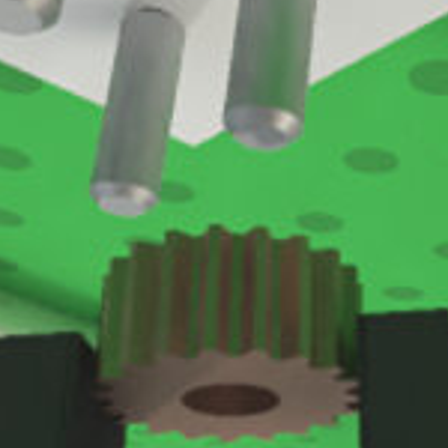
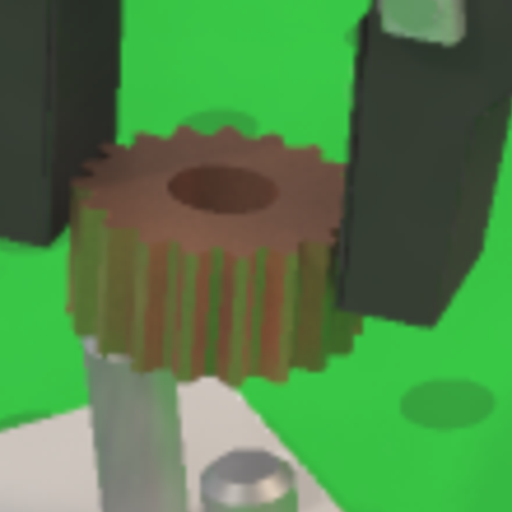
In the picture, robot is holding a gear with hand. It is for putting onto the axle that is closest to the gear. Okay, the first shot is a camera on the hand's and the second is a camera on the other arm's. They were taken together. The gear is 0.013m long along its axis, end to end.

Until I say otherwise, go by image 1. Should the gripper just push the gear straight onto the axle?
Not yet. Swing the gear's tail end 5° left and 7° farther from the camera, pivoting on its leading end. Move the gear 0.8 mm right and 1.8 mm closer to the camera. Then push it straight on.
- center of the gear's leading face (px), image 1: [235, 286]
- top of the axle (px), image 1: [261, 137]
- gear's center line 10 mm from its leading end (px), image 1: [232, 371]
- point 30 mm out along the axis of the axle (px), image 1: [229, 389]
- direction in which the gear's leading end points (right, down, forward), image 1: [-0.05, -0.88, 0.48]
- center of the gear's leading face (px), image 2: [215, 315]
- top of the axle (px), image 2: [246, 466]
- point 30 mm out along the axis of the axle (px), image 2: [223, 197]
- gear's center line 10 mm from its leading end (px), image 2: [221, 221]
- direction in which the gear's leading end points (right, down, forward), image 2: [-0.10, 0.86, 0.51]
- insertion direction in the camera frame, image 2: [0.03, 0.83, 0.56]
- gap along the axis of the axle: 17.9 mm
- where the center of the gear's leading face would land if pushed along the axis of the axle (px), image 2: [229, 473]
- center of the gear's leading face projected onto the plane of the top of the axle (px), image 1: [253, 143]
